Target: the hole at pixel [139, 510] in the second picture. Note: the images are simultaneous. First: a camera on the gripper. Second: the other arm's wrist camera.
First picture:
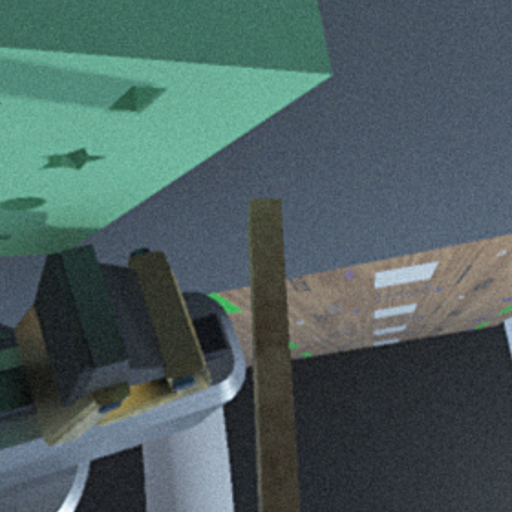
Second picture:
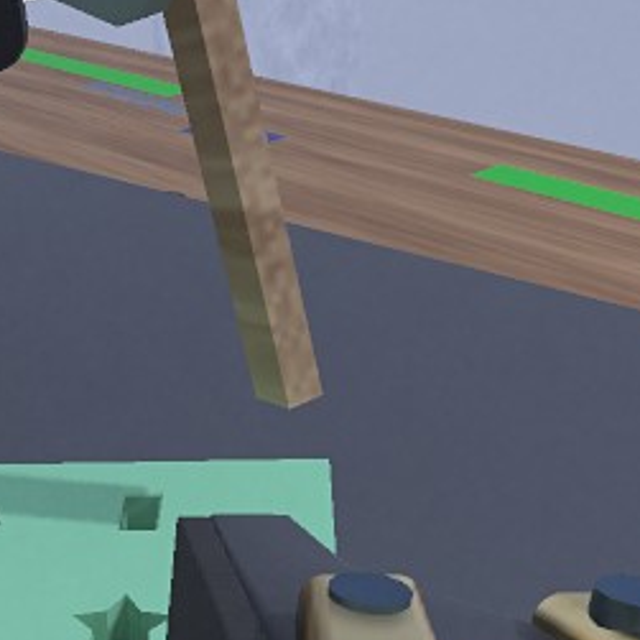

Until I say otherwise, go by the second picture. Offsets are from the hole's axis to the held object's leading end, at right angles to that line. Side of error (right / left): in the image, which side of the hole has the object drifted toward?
Right

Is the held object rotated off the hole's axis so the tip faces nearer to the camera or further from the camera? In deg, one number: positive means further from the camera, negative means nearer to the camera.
-9.3

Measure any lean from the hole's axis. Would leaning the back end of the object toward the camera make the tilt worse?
No

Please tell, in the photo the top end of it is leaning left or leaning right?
left

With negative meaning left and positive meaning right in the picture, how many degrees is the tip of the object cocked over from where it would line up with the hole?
13.4°

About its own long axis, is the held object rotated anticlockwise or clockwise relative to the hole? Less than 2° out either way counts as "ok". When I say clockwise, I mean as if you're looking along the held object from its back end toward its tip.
anticlockwise

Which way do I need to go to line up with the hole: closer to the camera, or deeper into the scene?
Deeper into the scene.

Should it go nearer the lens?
No
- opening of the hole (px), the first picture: [135, 101]
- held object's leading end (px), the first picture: [263, 212]
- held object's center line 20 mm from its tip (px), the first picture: [271, 365]
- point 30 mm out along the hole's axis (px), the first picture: [170, 349]
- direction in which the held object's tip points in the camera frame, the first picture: [-0.01, -0.88, 0.47]
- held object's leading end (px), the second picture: [288, 396]
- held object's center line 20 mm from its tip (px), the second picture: [244, 202]
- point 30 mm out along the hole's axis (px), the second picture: [125, 250]
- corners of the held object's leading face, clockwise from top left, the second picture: [256, 397], [287, 384], [322, 394], [289, 409]
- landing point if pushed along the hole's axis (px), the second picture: [285, 512]
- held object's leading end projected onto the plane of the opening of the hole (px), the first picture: [245, 109]

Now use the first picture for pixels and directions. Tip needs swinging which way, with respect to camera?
Toward the camera.

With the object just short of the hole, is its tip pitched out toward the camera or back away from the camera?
Back away from the camera
